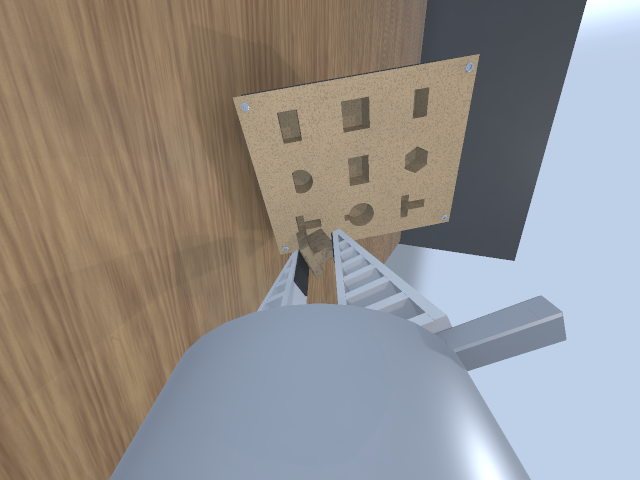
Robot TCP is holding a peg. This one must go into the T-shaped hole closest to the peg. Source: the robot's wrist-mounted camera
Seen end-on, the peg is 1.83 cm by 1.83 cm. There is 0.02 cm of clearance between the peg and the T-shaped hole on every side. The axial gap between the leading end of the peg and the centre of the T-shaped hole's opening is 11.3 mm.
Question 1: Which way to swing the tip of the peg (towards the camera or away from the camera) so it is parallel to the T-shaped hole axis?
Towards

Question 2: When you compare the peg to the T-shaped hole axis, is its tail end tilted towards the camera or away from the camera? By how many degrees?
Towards, 19°

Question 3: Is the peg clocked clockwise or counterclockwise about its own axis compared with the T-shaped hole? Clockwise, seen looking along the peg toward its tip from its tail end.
Counterclockwise

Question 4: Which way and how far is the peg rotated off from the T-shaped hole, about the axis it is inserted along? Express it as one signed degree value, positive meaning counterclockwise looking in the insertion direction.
+17°

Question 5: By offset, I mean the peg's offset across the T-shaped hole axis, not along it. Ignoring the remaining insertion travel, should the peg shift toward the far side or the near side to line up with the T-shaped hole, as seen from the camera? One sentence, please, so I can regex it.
It should shift toward the near side.
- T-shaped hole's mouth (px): x=309, y=224
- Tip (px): x=312, y=237
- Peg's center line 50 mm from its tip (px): x=322, y=256
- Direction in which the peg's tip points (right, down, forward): [-0.14, -0.22, 0.97]
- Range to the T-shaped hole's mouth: 18.4 cm
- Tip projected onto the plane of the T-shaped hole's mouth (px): x=310, y=230
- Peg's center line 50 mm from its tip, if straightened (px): x=321, y=283
